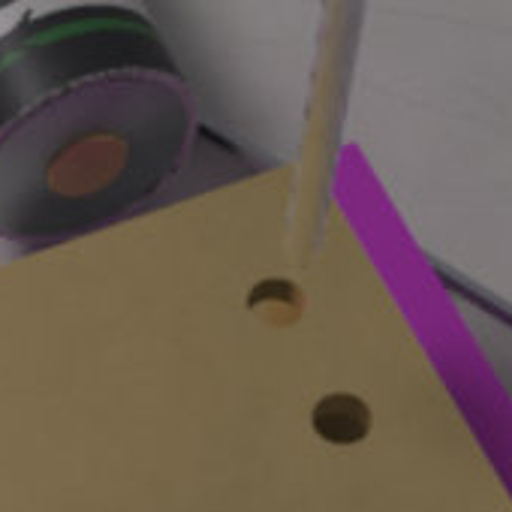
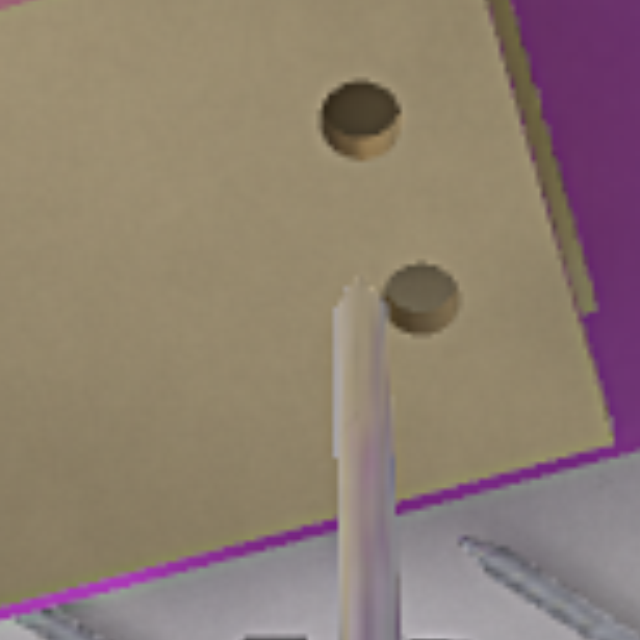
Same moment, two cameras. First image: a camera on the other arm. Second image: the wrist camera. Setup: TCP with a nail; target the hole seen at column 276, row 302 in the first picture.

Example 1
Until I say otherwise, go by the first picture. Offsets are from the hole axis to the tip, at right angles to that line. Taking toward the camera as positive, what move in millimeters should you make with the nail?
-6.0 mm
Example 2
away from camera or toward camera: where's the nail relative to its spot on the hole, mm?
toward camera, 6.0 mm
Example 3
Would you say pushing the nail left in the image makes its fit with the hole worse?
No
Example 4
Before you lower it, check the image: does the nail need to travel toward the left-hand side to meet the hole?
Yes
